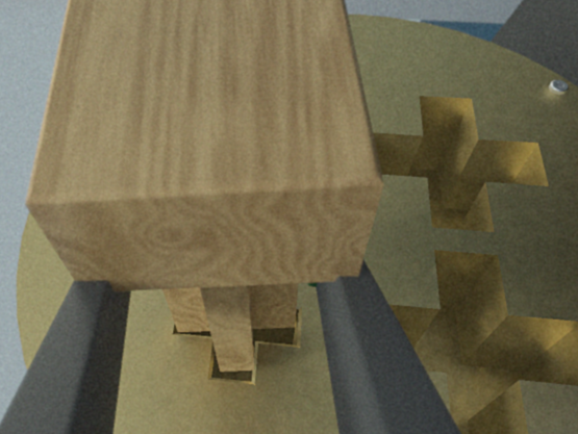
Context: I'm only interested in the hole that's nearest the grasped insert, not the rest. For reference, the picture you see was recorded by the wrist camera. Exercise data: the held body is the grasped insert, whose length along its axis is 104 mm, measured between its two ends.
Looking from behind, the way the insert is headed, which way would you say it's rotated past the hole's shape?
Counterclockwise.

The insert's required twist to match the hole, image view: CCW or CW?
CW

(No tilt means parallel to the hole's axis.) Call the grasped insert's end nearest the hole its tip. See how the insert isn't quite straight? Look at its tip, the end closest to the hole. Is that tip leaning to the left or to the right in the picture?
Right

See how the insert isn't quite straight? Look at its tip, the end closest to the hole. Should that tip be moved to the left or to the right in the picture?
Left

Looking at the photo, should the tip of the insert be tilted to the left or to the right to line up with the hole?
To the left.

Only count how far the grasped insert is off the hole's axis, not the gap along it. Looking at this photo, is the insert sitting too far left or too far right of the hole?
It's sitting too far left.
